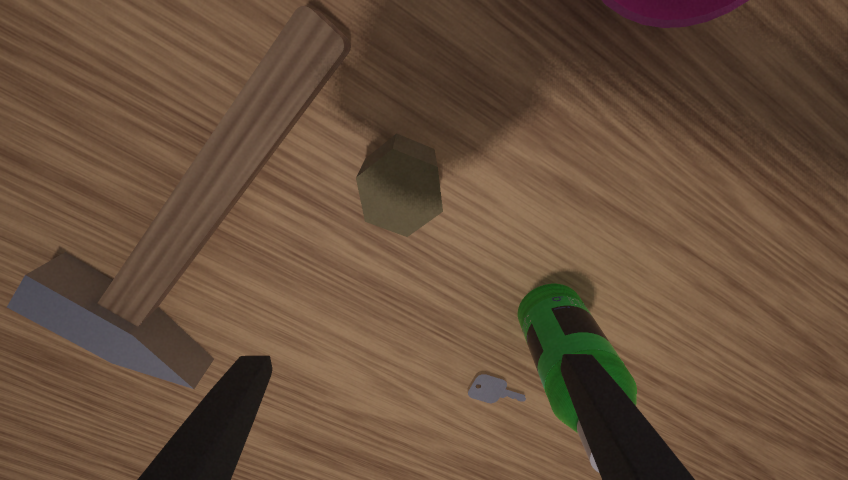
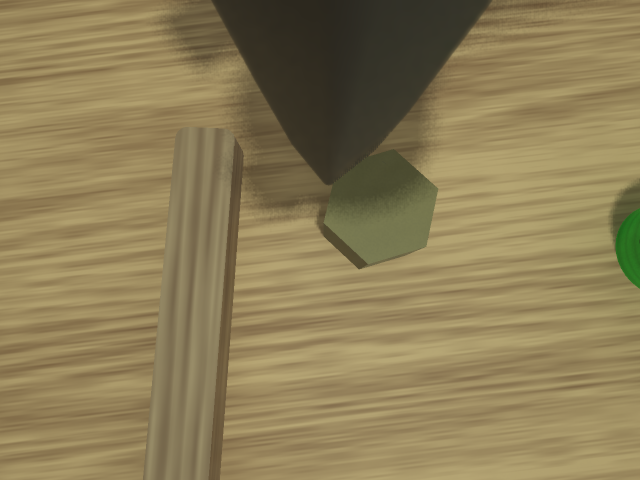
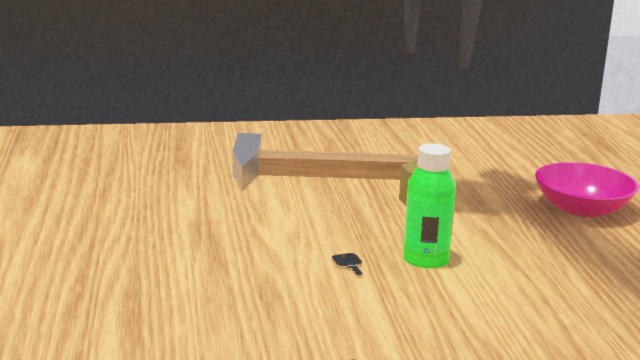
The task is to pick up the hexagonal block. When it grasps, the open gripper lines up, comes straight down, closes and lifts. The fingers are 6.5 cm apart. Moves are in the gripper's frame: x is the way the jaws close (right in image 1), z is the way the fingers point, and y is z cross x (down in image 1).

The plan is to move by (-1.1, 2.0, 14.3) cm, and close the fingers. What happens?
It slips out as the fingers close.

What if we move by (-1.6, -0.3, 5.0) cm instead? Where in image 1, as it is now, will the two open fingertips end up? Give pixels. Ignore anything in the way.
(270, 250) and (467, 250)

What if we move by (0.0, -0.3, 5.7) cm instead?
(323, 241) and (510, 241)

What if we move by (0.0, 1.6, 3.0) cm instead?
(311, 334) and (522, 333)

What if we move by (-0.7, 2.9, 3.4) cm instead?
(298, 360) and (495, 359)

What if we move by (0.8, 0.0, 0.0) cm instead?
(305, 362) and (594, 361)

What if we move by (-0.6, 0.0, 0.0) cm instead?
(243, 363) and (534, 361)

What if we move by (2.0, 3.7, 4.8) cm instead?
(382, 351) and (557, 350)

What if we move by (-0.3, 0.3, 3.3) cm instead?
(298, 292) and (513, 292)
